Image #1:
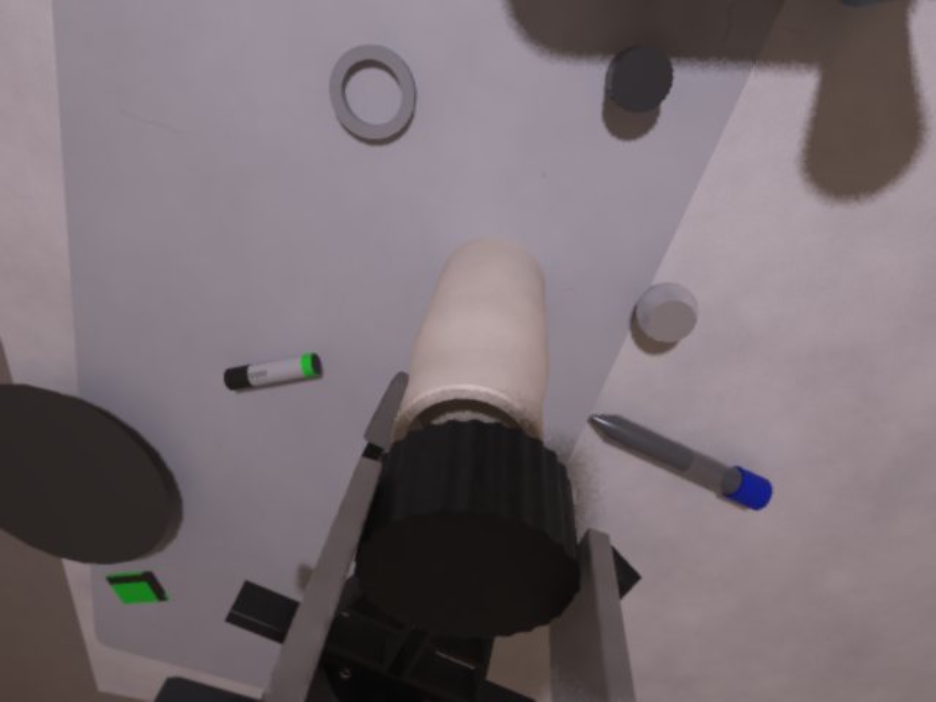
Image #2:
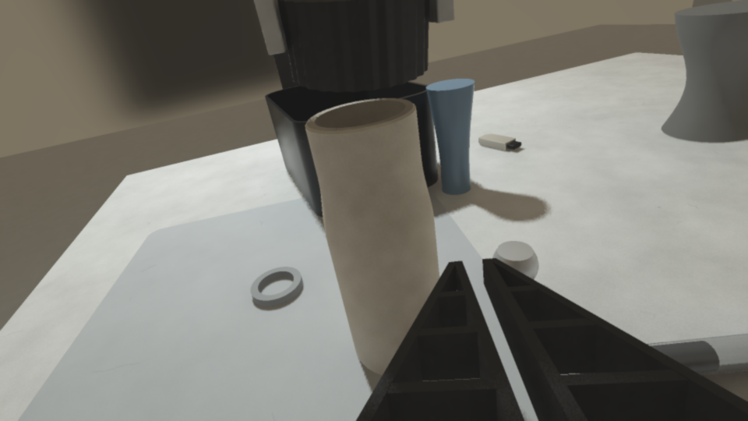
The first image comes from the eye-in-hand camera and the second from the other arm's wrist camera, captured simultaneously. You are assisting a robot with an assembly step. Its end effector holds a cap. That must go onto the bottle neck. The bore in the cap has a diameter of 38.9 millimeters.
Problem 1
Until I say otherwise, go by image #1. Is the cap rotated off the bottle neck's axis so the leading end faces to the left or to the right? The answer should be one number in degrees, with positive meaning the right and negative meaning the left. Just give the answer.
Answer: -3
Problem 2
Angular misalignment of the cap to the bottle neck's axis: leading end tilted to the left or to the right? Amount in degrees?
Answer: Left, 3°
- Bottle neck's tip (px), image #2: (359, 112)
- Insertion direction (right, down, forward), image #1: [0.11, -0.46, 0.88]
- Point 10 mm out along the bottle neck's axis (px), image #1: (461, 479)
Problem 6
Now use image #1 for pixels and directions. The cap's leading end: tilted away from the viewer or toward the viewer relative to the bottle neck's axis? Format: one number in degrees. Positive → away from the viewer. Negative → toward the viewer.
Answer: -8
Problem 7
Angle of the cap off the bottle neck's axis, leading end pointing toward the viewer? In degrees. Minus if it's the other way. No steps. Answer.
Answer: 8
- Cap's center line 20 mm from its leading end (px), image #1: (466, 570)
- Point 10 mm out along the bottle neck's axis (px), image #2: (354, 82)
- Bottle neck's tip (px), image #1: (466, 451)
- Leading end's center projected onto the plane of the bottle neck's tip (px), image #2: (366, 110)
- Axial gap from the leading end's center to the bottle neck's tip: 14 mm
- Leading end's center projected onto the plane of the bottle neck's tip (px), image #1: (477, 452)
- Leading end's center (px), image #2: (359, 69)
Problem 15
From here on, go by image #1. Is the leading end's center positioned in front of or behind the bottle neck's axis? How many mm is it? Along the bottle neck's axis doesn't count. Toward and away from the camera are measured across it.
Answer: 0 mm
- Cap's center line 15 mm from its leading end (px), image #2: (355, 18)
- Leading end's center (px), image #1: (472, 490)
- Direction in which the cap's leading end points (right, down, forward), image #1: [0.07, -0.59, 0.80]
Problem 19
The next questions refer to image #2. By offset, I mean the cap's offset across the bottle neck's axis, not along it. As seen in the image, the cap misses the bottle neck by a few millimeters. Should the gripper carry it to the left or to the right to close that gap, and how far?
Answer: To the left, 2 mm
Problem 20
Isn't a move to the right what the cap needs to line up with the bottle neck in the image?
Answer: No
